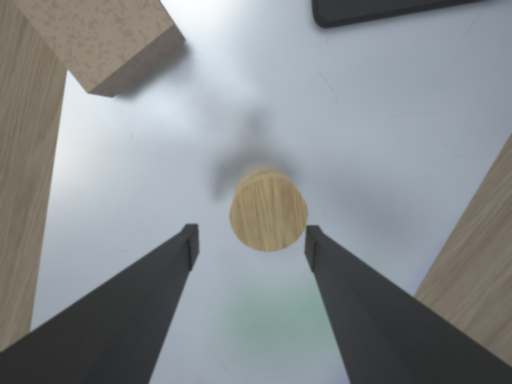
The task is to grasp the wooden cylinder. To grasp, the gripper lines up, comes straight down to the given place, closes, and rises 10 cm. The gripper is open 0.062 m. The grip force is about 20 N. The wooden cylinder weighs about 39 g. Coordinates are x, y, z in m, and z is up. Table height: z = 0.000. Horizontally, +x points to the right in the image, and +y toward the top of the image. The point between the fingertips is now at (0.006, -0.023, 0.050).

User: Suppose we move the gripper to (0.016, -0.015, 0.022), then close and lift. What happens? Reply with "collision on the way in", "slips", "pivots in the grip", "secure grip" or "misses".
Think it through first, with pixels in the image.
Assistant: Open fingertips: (221, 210) and (312, 211)
Their height above the table: 0.022 m
Way in: clear.
The fingers overlap it by 0.010 m from their tips.
Width at the pads: 0.050 m
Once gripped, the pads press on it head-on.
Weight: about 39 g
Center of mass: (267, 208), 0.000 m horizontally from the middle of where it's gripped
The pads can hold that.
Answer: secure grip

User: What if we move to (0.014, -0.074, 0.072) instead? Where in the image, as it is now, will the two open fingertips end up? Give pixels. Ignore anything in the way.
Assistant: (211, 341) and (322, 341)

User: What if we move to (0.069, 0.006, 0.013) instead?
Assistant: (298, 177) and (386, 178)

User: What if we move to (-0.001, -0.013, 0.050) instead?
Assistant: (187, 223) and (294, 224)
